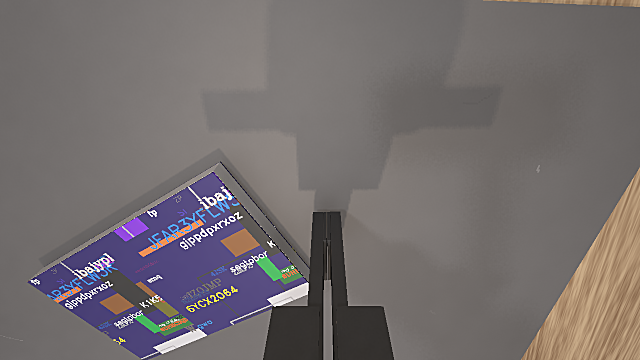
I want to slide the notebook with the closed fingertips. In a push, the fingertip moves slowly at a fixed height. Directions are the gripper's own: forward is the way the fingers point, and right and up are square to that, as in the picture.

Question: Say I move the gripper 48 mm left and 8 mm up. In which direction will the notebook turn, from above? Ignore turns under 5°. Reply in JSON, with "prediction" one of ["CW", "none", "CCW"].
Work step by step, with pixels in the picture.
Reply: The push goes from [326, 231] to [227, 219].
In the picture, it goes mostly left.
The center of mass is at [175, 278].
The push's line passes above the center of mass.
Pushing left, above the center of mass, turns it counterclockwise.
Answer: {"prediction": "CCW"}

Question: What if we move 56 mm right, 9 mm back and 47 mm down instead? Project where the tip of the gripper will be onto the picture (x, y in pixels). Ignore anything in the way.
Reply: [432, 310]
